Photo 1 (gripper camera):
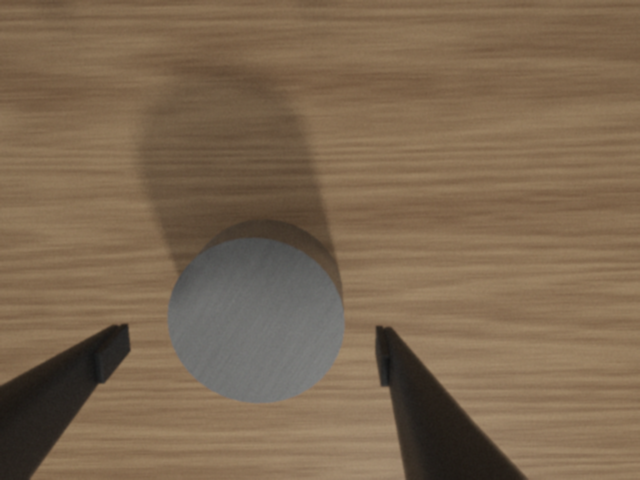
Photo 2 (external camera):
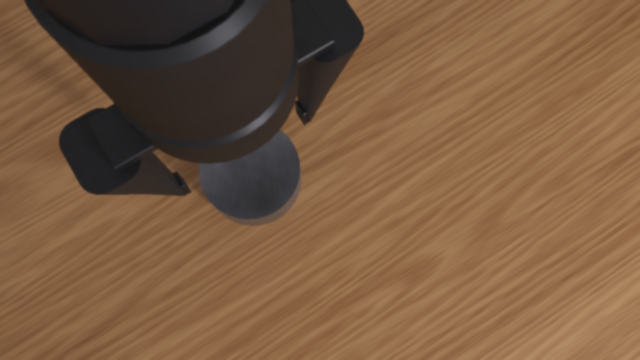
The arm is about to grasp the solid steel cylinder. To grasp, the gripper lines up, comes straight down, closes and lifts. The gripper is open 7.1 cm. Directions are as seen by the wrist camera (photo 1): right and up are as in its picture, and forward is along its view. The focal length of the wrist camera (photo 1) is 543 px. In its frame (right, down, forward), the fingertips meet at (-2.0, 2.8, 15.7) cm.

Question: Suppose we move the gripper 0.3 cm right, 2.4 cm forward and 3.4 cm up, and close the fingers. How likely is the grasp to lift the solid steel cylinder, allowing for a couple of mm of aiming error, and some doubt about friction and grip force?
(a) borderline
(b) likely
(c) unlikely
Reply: c

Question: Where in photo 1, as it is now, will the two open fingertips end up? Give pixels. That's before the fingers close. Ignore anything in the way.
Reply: (163, 223) and (376, 224)
